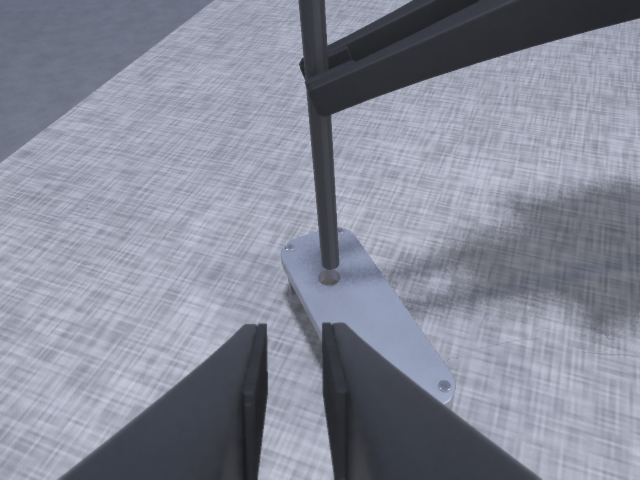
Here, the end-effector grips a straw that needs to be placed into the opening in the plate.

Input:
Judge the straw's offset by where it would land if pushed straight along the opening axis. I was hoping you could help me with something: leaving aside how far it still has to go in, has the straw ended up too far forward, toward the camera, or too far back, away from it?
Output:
forward
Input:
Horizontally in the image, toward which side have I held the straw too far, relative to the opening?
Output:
The right.
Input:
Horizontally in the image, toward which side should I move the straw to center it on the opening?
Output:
The left.
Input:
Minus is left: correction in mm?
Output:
-0.9 mm
